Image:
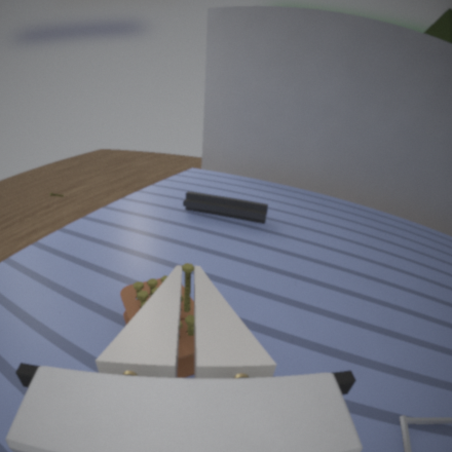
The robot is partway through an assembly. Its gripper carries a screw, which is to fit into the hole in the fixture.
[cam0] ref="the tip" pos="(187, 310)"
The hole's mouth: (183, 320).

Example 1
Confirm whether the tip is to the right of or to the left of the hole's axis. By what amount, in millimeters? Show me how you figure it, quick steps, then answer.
Tip at (187, 310), hole at (183, 320)
Gap along the axis ≈ 4.2 mm
Pushed straight in, it lands at (186, 315)
Its miss has a component of 2.8 px right
Scale that way ≈ 1.65 px/mm
Offset = 2.8 / 1.65 = 1.7 mm
=> 1.7 mm right
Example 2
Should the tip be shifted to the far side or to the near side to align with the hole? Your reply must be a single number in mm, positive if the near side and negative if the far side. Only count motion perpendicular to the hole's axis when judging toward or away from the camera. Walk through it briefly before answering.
Tip at (187, 310), hole at (183, 320)
Gap along the axis ≈ 4.2 mm
Pushed straight in, it lands at (186, 315)
Its miss has a component of 5.2 px to the far side
Scale that way ≈ 1.13 px/mm
Offset = 5.2 / 1.13 = 4.6 mm
=> 4.6
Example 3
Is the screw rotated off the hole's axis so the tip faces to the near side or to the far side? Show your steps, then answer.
If it were straight, the screw would be seen about 48° from end-on
It's seen about 52° from end-on
Its tail end leans 52 - 48 = 4° to the far side, so its tip points to the near side
=> near side
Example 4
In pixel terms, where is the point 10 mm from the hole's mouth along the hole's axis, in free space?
(184, 308)
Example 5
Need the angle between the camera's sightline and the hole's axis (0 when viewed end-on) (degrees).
46
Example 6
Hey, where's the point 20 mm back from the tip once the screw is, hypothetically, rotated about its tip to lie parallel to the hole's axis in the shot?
(188, 284)
